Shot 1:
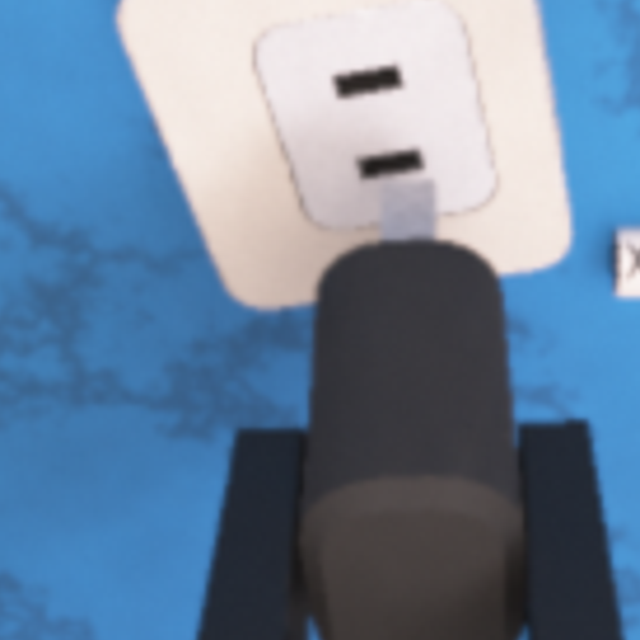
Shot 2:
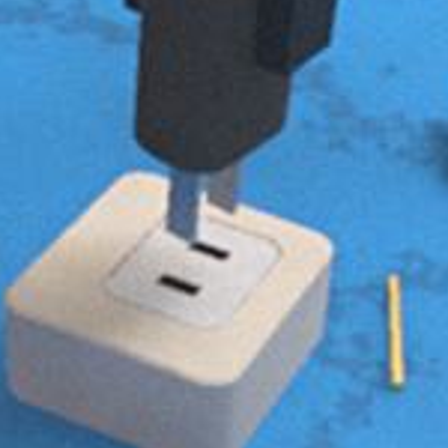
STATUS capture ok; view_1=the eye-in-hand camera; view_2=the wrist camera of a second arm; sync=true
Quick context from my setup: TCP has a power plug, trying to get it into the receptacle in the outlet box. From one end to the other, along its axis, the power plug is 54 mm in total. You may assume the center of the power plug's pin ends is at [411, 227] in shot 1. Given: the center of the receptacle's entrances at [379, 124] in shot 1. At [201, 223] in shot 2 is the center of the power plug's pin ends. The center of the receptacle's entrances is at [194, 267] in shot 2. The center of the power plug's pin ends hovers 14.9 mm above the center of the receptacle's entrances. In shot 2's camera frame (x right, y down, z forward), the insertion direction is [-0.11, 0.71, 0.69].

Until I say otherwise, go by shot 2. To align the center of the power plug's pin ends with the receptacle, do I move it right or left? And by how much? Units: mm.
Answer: left, 0.8 mm
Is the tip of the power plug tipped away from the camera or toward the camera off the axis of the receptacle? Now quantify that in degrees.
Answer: toward, 1°
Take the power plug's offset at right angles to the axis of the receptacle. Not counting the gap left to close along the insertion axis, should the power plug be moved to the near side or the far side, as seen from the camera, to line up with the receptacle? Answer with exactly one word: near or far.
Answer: far
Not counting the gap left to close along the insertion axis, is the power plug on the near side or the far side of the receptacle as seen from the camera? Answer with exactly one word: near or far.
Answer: near
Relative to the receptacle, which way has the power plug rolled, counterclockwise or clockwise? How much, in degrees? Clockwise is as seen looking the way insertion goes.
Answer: clockwise, 9°
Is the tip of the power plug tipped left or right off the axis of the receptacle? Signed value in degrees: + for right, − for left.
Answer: -2
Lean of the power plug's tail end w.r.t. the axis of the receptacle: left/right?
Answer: right
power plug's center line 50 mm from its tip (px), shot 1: [415, 565]
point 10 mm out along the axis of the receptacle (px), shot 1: [377, 174]
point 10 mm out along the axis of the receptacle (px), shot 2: [196, 225]
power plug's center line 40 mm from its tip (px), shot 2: [221, 26]
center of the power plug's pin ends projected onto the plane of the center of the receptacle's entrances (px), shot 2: [197, 286]
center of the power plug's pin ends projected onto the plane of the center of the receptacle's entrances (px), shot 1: [412, 150]
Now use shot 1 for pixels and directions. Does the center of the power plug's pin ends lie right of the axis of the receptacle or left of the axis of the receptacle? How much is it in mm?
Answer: right, 4.2 mm
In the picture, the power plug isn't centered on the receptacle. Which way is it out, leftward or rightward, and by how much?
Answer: Rightward, 4.2 mm
